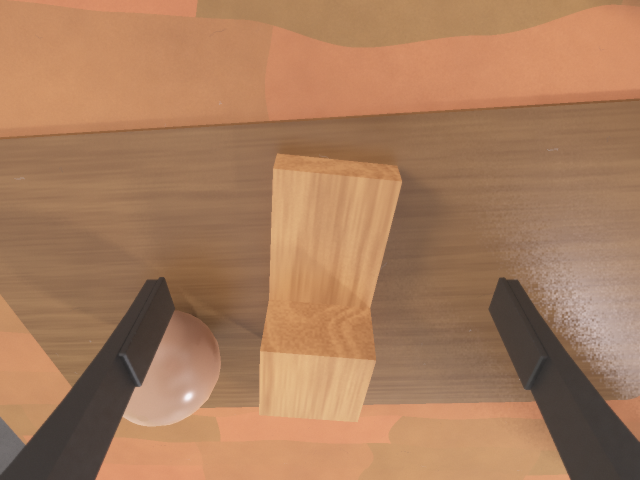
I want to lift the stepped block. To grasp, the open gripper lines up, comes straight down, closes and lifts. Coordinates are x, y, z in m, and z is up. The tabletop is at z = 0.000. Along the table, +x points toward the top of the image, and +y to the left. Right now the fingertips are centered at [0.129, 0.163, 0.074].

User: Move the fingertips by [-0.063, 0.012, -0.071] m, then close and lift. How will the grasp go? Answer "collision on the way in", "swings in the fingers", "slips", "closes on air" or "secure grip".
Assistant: secure grip

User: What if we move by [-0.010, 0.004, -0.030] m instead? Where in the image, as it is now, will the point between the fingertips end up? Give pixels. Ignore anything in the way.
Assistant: [320, 257]

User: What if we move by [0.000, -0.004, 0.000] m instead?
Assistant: [343, 293]
